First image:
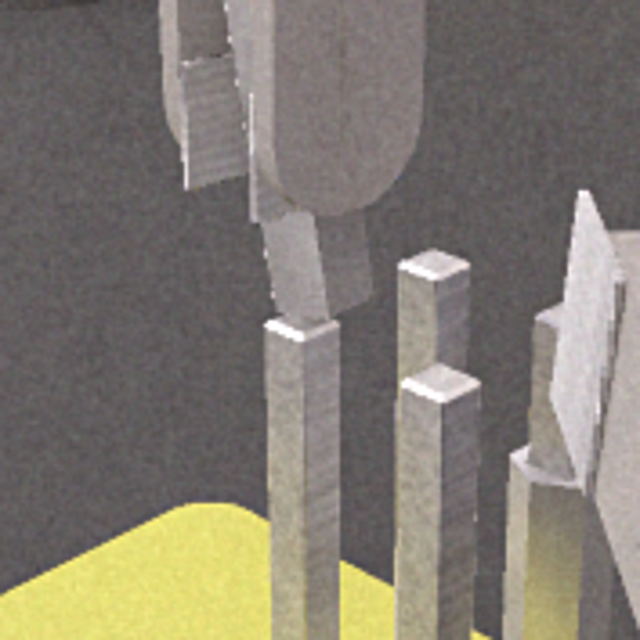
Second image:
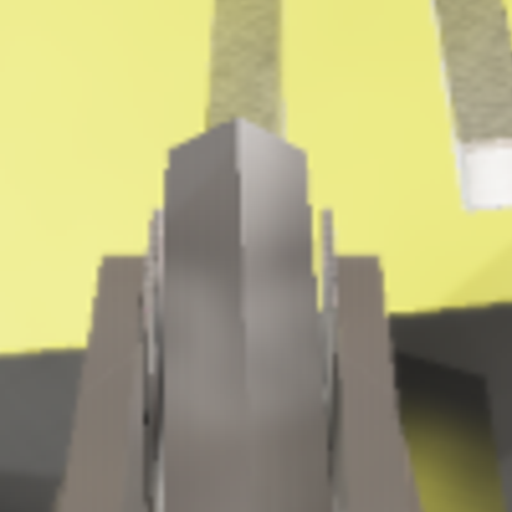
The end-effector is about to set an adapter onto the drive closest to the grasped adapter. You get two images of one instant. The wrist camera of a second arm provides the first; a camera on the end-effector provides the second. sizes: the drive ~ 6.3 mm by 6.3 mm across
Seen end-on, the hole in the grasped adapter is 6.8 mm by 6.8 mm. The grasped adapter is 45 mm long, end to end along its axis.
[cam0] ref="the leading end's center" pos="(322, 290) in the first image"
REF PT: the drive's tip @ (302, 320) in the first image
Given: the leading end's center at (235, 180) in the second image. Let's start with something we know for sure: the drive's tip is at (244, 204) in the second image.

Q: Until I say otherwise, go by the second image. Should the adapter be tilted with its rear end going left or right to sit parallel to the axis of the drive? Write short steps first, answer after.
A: Leading end at (235, 180)
30 mm back along its center line: (243, 441)
If it were straight, that would be at (229, 380)
The difference has a component of 16.2 px right
At about 14.45 px/mm, that's 16.2 / 14.45 = 1.1 mm
Its rear end leans asin(1.1 / 30) = 2° that way, so its leading end points left
Answer: left
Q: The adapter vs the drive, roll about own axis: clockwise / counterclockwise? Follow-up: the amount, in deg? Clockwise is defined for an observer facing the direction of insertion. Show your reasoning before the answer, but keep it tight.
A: Across its leading end, its midline runs from (165, 179) to (305, 181)
Matched to the drive, that would run from (165, 188) to (304, 172)
So it's rolled about 9° clockwise
Answer: clockwise, 9°
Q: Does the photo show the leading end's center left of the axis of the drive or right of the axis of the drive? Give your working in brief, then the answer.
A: Leading end at (235, 180), drive at (244, 204)
Gap along the axis ≈ 2.4 mm
Pushed straight on, it lands at (235, 166)
Its miss has a component of 10.1 px left
Scale that way ≈ 12.3 px/mm
Offset = 10.1 / 12.3 = 0.8 mm
Answer: left
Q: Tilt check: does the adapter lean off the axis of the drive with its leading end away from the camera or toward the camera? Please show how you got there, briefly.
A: If it were straight, the adapter would be seen about 27° from end-on
It's seen about 37° from end-on
Its rear end leans 37 - 27 = 10° away from the camera, so its leading end points toward the camera
Answer: toward
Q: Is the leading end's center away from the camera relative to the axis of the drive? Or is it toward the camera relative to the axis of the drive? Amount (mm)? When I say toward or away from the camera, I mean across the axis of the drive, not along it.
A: toward, 3.5 mm
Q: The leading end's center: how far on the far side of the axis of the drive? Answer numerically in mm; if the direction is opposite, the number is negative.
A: -3.5
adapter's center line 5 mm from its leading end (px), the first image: (316, 254)
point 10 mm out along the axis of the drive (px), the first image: (301, 241)
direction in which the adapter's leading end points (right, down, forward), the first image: [0.18, 0.82, 0.54]
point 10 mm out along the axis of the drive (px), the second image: (243, 264)
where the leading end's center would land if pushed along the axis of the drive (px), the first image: (322, 309)
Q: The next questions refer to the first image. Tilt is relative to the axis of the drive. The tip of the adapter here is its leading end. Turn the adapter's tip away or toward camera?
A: toward
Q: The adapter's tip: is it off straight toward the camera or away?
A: Away, by 8°.
